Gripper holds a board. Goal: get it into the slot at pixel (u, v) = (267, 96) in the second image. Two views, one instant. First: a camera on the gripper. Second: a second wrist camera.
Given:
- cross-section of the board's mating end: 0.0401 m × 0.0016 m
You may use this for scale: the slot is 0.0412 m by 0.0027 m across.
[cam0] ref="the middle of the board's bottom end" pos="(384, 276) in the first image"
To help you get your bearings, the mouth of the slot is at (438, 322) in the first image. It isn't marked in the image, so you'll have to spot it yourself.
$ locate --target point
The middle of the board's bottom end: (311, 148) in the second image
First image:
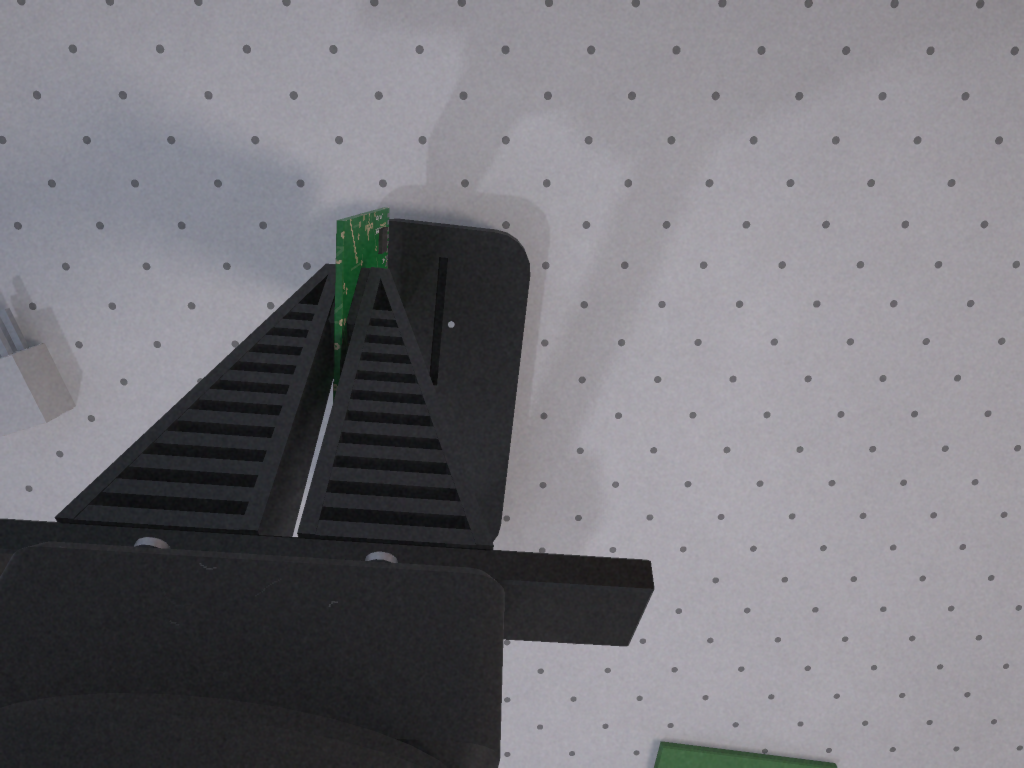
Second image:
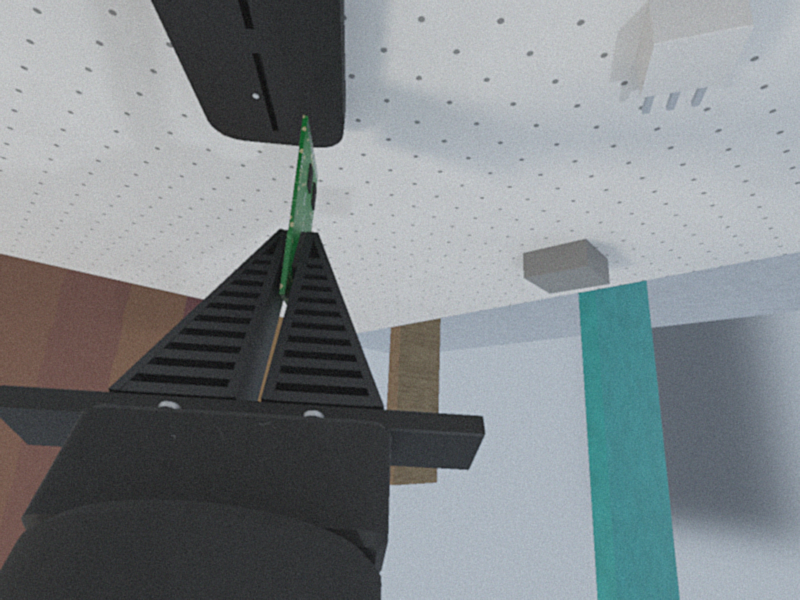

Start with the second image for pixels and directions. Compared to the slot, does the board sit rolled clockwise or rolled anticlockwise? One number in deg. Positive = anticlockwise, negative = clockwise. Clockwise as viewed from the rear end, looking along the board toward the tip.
1
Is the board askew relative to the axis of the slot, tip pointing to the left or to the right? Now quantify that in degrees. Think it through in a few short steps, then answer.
Tip at (311, 148)
30 mm back along its center line: (303, 216)
If it were straight, that would be at (304, 216)
The difference has a component of 1.0 px to the left
At about 2.67 px/mm, that's 1.0 / 2.67 = 0.4 mm
Its rear end leans asin(0.4 / 30) = 1° that way, so its tip points to the right
So: Right, 1°
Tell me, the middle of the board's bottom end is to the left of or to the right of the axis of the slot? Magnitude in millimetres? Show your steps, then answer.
Tip at (311, 148), slot at (267, 96)
Gap along the axis ≈ 10.7 mm
Pushed straight in, it lands at (314, 125)
Its miss has a component of 50.2 px to the right
Scale that way ≈ 2.67 px/mm
Offset = 50.2 / 2.67 = 18.8 mm
So: Right, 18.8 mm
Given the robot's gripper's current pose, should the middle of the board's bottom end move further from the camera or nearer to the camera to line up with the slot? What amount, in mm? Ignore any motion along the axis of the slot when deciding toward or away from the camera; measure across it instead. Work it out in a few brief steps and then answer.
The second image: tip at (311, 148), slot at (267, 96)
The first image: tip at (384, 276), slot at (438, 322)
Let g be the gap along the axis, d the offset away from the second image's camera, and s the offset to the right in the second image
s ≈ 18.8 mm
In the second image it looks 14.3 mm out along the axis: 0.79 g + 0.61 d - 0.04 s = 14.3
In the first image it looks -6.2 mm out along the axis: 0.21 g - 0.97 d + 0.11 s = -6.2
Solving: g = 10.7 mm, d = 10.8 mm
So: Nearer, 10.8 mm
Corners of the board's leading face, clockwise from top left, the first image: (384, 207), (389, 208), (384, 342), (379, 342)
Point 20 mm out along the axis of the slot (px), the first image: (432, 336)
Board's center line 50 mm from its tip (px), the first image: (353, 305)
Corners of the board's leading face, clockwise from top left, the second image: (303, 115), (307, 115), (318, 175), (314, 174)
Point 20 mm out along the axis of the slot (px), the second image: (260, 143)
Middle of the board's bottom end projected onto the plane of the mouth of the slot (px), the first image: (389, 272)
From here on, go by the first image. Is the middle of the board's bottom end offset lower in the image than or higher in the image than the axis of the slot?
Higher
